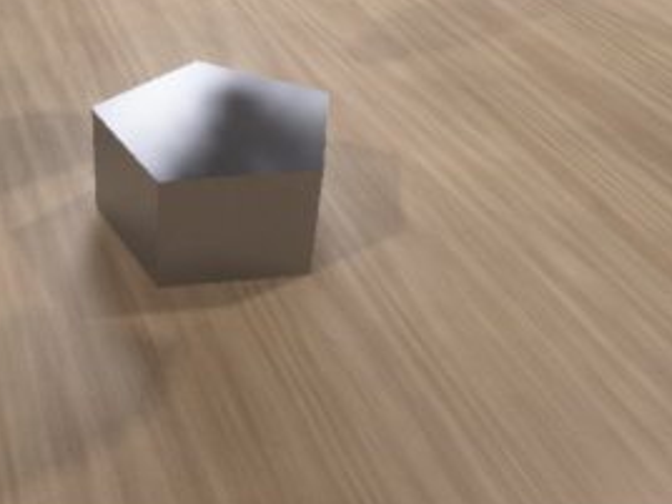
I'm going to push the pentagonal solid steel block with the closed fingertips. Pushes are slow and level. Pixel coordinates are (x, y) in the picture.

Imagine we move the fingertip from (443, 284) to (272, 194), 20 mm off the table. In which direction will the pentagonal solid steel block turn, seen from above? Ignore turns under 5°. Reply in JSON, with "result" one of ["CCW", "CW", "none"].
{"result": "none"}
